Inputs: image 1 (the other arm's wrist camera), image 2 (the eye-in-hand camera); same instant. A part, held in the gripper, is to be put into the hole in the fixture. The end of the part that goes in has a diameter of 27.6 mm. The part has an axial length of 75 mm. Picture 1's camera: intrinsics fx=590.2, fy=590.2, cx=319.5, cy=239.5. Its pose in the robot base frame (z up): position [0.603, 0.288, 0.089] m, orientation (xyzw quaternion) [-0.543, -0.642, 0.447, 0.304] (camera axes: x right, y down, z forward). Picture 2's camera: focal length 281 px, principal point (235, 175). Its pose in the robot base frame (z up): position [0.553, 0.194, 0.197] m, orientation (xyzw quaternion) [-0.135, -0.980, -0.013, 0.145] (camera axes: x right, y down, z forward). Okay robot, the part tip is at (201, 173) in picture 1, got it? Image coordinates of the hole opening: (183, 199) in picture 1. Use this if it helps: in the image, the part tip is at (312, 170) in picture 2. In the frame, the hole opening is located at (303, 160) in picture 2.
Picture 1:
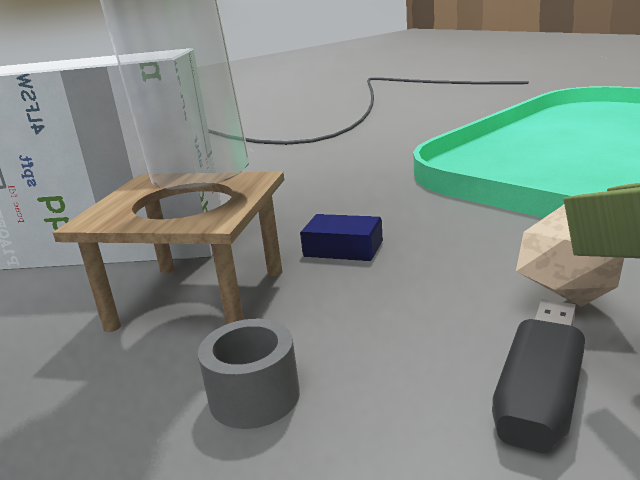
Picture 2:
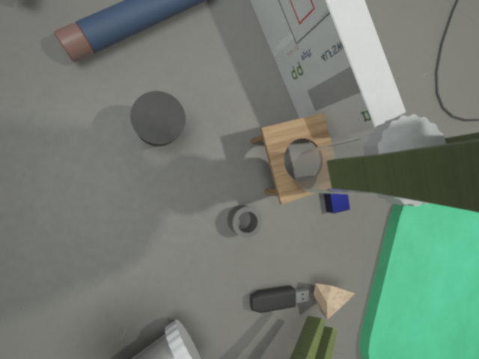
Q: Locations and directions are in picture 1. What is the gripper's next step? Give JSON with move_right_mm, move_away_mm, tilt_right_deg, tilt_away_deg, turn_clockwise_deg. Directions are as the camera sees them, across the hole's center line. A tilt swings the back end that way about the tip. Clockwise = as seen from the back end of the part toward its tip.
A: {"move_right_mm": -6.4, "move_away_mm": 3.8, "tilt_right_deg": 3, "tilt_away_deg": 1, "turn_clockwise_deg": 0}

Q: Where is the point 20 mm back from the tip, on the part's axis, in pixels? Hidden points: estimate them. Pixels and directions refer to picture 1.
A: (184, 101)

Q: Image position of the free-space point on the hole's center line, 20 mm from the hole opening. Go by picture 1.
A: (169, 131)

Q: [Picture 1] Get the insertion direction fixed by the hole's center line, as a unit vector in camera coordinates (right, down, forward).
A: [0.10, 0.91, 0.41]

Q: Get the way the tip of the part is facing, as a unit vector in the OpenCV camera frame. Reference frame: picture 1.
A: [0.14, 0.89, 0.43]

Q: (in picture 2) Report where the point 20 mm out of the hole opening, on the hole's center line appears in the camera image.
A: (321, 157)

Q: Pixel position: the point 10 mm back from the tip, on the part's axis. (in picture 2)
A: (321, 170)

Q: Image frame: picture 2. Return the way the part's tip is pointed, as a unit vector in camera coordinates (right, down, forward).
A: [-0.25, 0.04, 0.97]

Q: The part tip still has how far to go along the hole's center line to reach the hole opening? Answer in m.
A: 0.0080 m

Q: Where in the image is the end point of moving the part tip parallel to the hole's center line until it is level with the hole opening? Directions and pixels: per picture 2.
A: (306, 171)

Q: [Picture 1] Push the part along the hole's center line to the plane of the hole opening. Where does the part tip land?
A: (206, 200)

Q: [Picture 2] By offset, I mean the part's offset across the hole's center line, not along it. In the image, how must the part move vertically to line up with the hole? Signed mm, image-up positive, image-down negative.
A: +7.4 mm

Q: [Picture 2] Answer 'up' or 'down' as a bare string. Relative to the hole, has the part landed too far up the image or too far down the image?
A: down

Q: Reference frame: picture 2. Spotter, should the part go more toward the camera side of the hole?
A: Yes

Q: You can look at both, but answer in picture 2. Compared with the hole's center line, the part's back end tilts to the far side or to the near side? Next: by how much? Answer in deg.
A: 2° to the near side

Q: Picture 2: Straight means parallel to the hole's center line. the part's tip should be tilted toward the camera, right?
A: yes
